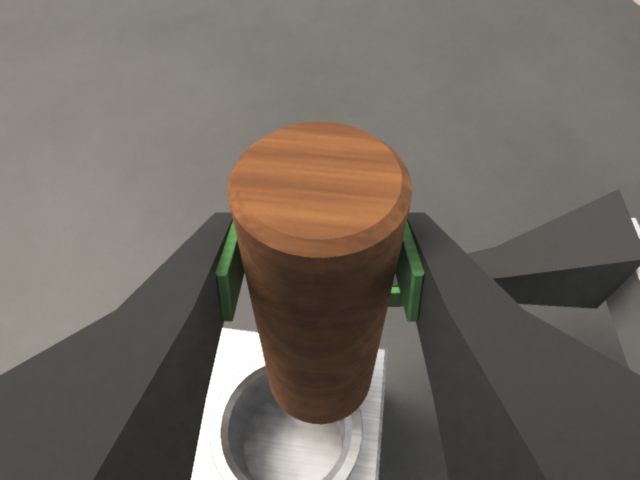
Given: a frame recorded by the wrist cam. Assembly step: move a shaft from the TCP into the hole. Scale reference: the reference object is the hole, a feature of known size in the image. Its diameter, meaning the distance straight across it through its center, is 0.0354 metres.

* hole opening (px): (286, 426)
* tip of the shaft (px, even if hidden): (320, 374)
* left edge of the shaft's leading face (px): (275, 374)
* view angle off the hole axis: 10.0°
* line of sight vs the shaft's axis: 22.0°

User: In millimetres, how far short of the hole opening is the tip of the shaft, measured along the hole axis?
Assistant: Hard to tell when looking along the axis: roughly 0 to 9 mm. A side view would settle it.
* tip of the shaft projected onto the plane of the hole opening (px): (320, 375)
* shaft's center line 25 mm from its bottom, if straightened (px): (319, 349)

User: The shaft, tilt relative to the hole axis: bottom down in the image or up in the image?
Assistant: down

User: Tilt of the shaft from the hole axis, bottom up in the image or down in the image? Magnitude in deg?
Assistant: down, 7.4°

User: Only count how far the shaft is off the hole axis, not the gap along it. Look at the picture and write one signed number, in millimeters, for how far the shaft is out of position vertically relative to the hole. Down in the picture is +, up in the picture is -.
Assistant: -14.9 mm
